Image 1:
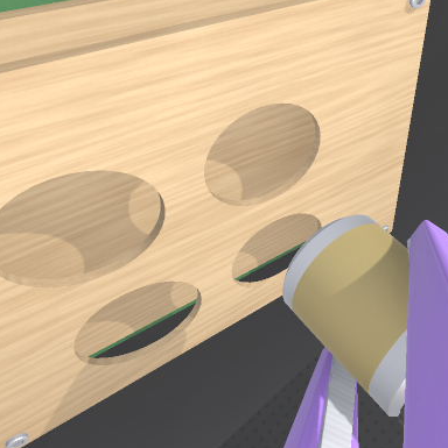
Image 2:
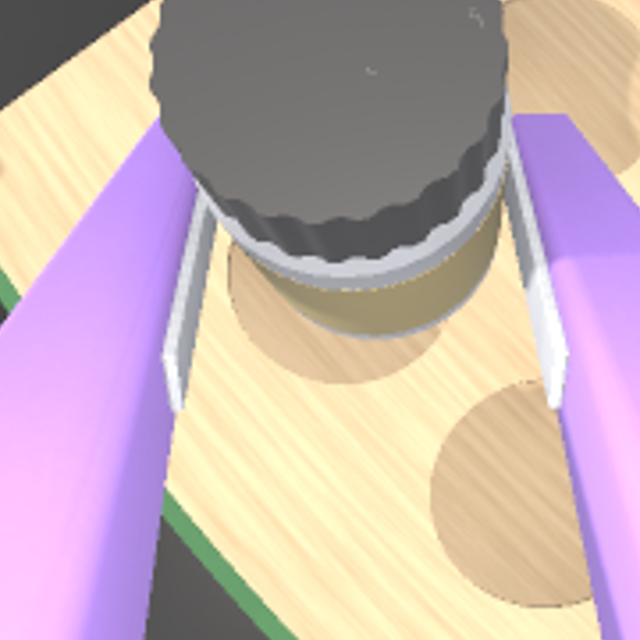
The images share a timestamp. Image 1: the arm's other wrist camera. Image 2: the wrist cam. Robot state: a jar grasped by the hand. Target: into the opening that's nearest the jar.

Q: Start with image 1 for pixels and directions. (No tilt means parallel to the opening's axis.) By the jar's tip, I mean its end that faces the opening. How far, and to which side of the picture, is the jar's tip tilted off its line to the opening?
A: 5.4° to the left

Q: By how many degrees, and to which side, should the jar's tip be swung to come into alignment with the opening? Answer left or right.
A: 5.4 degrees, right

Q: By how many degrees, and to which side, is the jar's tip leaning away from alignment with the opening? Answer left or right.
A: 5.4 degrees, left

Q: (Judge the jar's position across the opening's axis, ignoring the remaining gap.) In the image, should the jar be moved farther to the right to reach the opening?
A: Yes

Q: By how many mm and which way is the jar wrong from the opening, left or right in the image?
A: 4.6 mm left

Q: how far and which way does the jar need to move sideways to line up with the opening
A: 4.6 mm right

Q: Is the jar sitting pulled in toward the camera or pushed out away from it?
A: Pushed out away from the camera, 1.2 mm.

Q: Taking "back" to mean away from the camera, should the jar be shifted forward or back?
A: forward
